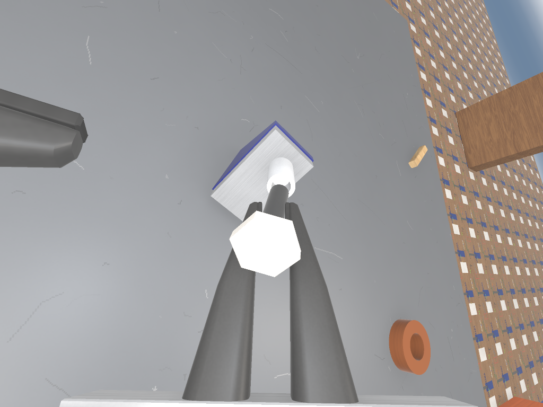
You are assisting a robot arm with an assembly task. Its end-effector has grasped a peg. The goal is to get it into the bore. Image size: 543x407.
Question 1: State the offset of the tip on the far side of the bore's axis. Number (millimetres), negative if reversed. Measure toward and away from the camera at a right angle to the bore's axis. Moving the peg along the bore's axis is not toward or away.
1.6
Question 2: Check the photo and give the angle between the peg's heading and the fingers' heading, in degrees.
35°
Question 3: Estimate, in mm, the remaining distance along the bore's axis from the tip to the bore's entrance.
3.5 mm
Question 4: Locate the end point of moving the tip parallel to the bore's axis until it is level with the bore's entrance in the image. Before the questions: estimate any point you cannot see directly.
(279,189)
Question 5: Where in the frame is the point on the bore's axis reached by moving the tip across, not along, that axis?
(281,189)
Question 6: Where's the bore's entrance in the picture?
(281,186)
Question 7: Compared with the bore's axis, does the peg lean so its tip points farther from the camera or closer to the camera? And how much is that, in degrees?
Farther, 1°
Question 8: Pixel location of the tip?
(279,192)
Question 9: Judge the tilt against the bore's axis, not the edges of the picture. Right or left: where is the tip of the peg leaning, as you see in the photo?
right
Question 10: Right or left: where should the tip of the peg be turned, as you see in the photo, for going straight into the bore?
left
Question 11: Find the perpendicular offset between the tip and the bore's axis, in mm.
1.9 mm
